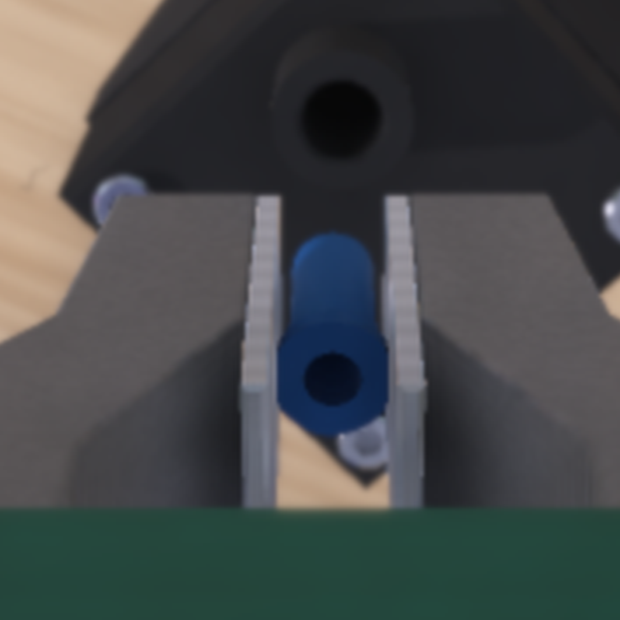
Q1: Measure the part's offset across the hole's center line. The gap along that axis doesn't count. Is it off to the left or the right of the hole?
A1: left
